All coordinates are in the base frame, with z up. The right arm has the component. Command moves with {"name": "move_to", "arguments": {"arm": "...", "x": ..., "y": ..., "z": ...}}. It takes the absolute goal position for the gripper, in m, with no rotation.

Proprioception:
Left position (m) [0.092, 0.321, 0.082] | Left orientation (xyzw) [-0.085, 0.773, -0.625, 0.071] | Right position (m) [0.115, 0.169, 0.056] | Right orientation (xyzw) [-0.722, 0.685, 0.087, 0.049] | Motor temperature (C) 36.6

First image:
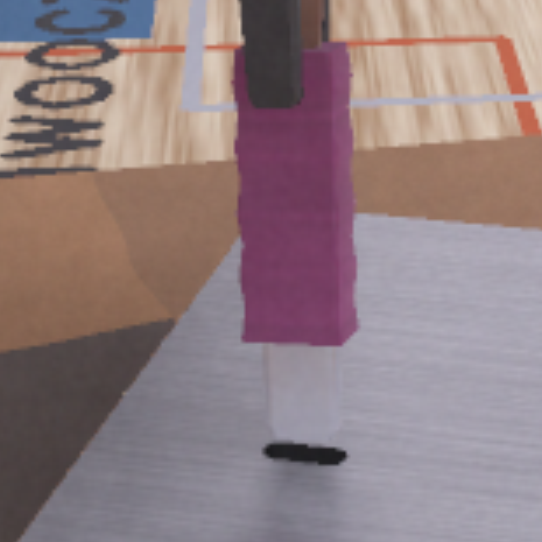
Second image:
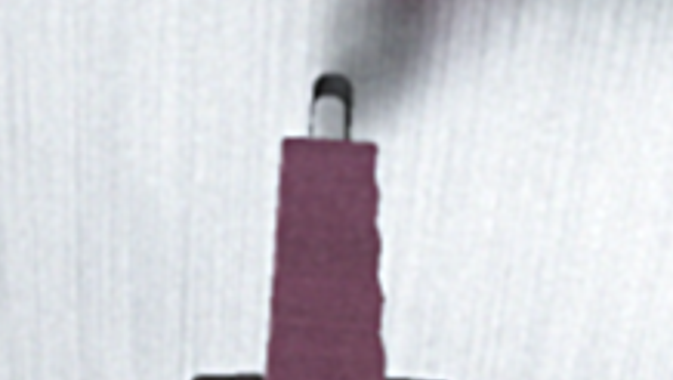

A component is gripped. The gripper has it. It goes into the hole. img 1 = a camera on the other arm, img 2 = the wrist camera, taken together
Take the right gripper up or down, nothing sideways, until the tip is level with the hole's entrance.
{"name": "move_to", "arguments": {"arm": "right", "x": 0.115, "y": 0.169, "z": 0.054}}
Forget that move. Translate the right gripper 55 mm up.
{"name": "move_to", "arguments": {"arm": "right", "x": 0.115, "y": 0.169, "z": 0.111}}
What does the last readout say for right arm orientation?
[-0.722, 0.685, 0.087, 0.049]
